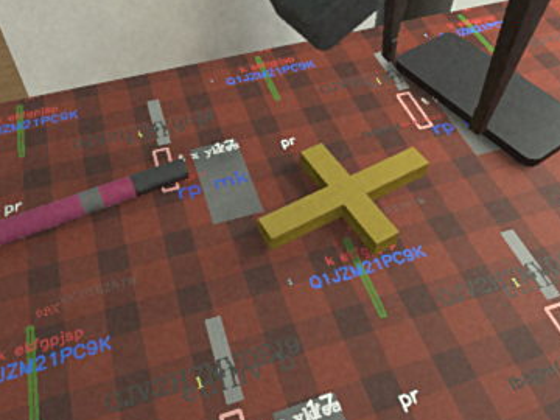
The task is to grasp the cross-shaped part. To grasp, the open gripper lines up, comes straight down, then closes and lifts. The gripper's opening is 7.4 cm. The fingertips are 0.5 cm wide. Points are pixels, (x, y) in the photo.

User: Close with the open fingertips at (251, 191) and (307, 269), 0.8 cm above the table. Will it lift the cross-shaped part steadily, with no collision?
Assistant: Yes
